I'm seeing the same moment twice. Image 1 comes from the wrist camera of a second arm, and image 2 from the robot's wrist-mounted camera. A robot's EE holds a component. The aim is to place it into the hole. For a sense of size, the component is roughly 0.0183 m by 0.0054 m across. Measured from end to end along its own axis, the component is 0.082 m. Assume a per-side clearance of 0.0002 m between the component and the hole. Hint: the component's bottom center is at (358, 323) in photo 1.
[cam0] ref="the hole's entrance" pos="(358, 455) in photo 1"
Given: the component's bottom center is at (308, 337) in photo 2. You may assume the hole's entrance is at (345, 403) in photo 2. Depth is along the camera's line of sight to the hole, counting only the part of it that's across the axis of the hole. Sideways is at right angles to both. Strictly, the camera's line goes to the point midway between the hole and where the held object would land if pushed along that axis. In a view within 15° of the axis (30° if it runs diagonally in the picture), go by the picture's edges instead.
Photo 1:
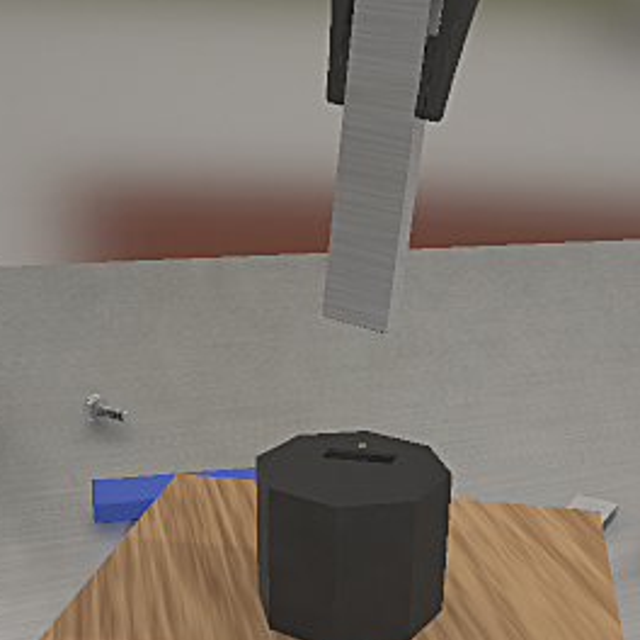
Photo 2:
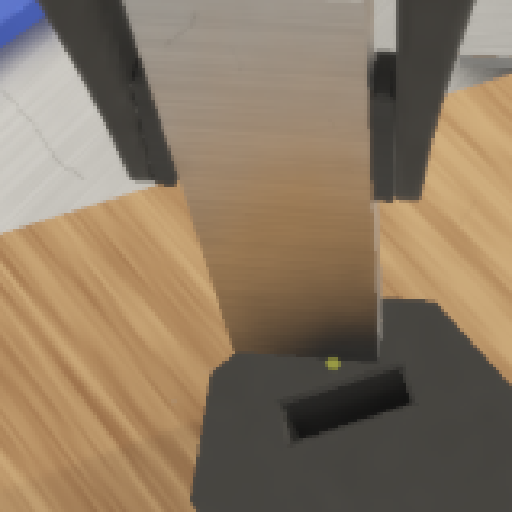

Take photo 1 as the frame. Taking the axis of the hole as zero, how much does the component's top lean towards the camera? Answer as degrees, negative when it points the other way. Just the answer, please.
1
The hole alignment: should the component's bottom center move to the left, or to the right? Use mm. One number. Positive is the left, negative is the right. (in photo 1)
-0.9
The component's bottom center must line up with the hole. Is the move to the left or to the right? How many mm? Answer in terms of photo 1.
right, 0.9 mm
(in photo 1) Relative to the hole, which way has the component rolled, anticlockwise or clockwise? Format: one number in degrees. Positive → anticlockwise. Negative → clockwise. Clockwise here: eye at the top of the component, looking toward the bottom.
-21
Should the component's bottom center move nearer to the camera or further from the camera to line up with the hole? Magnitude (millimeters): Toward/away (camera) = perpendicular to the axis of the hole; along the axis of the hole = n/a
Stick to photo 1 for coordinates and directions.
further, 1.2 mm
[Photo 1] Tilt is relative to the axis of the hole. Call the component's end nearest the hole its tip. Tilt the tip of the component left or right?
Right
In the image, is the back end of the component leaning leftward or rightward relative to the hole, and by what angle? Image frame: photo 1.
Rightward, 5°
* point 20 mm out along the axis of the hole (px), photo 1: (360, 382)
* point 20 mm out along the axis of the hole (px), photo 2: (327, 362)
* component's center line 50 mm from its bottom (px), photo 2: (278, 156)
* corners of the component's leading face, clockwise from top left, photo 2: (239, 311), (382, 322), (378, 363), (233, 352)
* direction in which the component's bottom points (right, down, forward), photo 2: [0.01, 0.47, 0.88]
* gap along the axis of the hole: 35.5 mm
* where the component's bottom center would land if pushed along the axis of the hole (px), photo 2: (343, 413)
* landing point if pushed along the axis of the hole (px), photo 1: (355, 457)
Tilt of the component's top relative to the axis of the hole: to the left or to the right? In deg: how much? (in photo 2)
right, 5°
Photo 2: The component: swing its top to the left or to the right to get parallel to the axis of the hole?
left
